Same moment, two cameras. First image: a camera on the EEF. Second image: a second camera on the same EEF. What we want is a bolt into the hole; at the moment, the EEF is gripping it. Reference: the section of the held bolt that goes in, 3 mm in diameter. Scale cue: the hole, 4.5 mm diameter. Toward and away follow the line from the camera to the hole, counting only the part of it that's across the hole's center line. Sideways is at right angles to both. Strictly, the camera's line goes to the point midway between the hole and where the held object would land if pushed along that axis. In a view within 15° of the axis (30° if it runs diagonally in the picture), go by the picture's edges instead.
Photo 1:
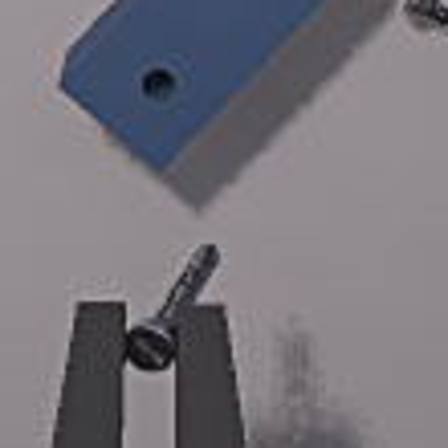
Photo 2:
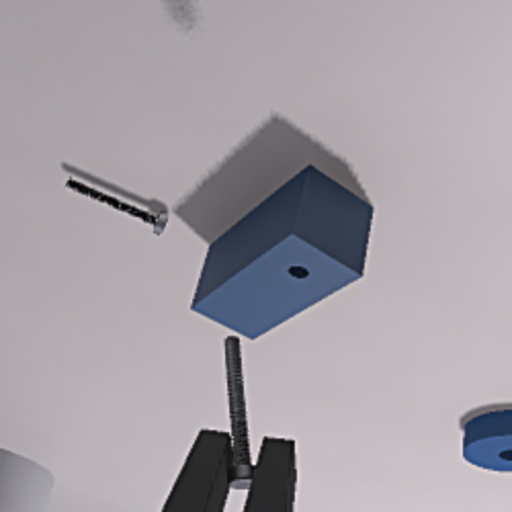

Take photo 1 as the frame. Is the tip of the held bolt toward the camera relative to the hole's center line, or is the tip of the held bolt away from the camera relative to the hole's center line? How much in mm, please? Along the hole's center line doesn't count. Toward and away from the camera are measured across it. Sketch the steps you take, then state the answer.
Photo 1: tip at (210, 253), hole at (158, 84)
Photo 2: tip at (232, 339), hole at (298, 272)
Let g be the gap along the axis, d the offset away from photo 1's camera, and s the offset to the right in photo 1
s ≈ 5.5 mm
In photo 1 it looks 20.6 mm out along the axis: 0.28 g + 0.96 d - 0.05 s = 20.6
In photo 2 it looks 13.8 mm out along the axis: 0.83 g - 0.54 d + 0.15 s = 13.8
Solving: g = 25.0 mm, d = 14.4 mm
Answer: Away, 14.4 mm
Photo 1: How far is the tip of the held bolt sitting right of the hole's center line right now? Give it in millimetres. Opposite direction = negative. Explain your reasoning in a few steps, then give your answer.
Tip at (210, 253), hole at (158, 84)
Gap along the axis ≈ 25.0 mm
Pushed straight in, it lands at (203, 182)
Its miss has a component of 40.6 px right
Scale that way ≈ 7.35 px/mm
Offset = 40.6 / 7.35 = 5.5 mm
Answer: 5.5
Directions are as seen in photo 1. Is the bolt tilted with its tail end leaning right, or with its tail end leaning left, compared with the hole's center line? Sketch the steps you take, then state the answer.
Tip at (210, 253)
20 mm back along its center line: (165, 323)
If it were straight, that would be at (216, 326)
The difference has a component of 50.9 px left
At about 9.38 px/mm, that's 50.9 / 9.38 = 5.4 mm
Its tail end leans asin(5.4 / 20) = 16° that way, so its tip points right
Answer: Left
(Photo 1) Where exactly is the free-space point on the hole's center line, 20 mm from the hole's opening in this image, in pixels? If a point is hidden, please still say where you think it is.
(158, 131)
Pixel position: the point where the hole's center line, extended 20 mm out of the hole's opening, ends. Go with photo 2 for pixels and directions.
(281, 356)
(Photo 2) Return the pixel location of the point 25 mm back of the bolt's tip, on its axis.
(244, 474)
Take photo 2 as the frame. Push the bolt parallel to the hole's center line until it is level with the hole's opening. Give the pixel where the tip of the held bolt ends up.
(260, 227)
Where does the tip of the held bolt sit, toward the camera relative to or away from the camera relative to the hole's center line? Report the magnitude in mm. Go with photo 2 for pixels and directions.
Toward, 12.1 mm
